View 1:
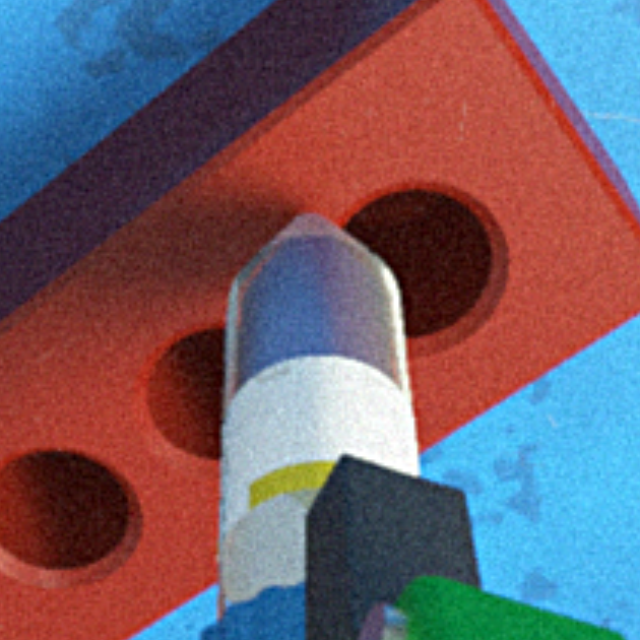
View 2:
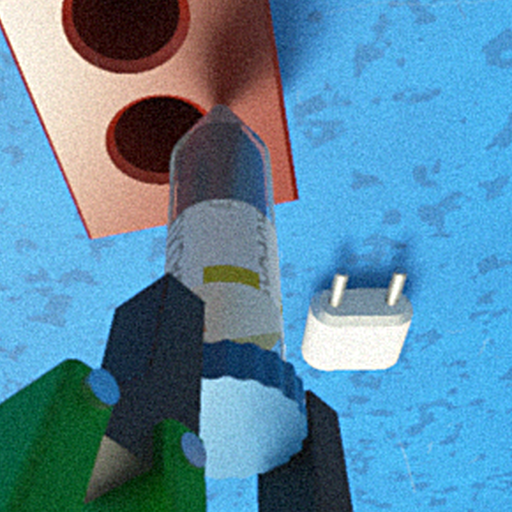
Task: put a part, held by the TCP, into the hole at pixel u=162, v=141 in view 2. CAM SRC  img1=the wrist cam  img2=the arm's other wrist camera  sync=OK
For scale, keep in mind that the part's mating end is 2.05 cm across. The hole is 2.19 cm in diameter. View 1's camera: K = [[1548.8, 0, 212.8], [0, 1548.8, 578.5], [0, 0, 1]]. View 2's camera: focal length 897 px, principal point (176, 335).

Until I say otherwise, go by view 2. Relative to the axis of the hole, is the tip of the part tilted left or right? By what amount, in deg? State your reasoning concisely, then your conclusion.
Tip at (220, 114)
50 mm back along its center line: (221, 270)
If it were straight, that would be at (239, 285)
The difference has a component of 17.5 px left
At about 5.53 px/mm, that's 17.5 / 5.53 = 3.2 mm
Its rear end leans asin(3.2 / 50) = 4° that way, so its tip points right
Answer: 4° right
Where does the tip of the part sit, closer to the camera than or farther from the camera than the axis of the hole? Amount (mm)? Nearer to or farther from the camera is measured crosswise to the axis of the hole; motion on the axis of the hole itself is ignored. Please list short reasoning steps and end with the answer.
View 2: tip at (220, 114), hole at (162, 141)
View 1: tip at (310, 230), hole at (411, 273)
Let g be the gap along the axis, d the offset away from view 2's camera, and s the offset to the right in view 2
s ≈ 13.4 mm
In view 2 it looks -5.2 mm out along the axis: 0.63 g + 0.78 d - 0.04 s = -5.2
In view 1 it looks -11.1 mm across the axis (right is positive): 0.97 d - 0.24 s = -11.1
Solving: g = 2.7 mm, d = -8.1 mm
Answer: 8.1 mm closer
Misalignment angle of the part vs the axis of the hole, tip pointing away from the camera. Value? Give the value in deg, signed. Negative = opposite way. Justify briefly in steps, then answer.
If it were straight, the part would be seen about 38° from end-on
It's seen about 33° from end-on
Its rear end leans 38 - 33 = 5° closer to the camera, so its tip points farther from the camera
Answer: 5
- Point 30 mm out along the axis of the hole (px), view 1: (440, 389)
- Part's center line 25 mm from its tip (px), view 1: (314, 342)
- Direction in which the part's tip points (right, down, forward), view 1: [0.03, -0.68, 0.73]
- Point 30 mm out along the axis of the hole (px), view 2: (166, 235)
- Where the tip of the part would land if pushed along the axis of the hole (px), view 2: (219, 107)
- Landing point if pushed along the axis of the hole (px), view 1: (309, 221)
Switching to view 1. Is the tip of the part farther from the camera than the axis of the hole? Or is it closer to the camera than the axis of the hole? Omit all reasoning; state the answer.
Closer
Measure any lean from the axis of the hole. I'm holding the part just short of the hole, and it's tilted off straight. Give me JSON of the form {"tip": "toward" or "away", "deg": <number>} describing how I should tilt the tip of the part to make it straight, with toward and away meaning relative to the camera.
{"tip": "away", "deg": 5}
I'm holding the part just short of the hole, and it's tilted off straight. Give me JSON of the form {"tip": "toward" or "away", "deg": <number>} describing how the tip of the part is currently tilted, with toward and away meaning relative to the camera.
{"tip": "toward", "deg": 5}
